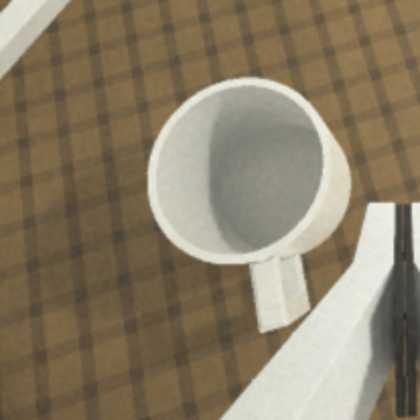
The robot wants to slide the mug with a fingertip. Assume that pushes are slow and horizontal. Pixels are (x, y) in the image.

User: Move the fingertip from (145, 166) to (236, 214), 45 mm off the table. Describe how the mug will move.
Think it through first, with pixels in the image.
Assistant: In the image, it goes mostly right.
The center of mass is at (270, 190).
The push's line passes below the center of mass.
Pushing right, below the center of mass, turns it counterclockwise.
Answer: It slides, and turns counterclockwise by about 40° (seen from above).
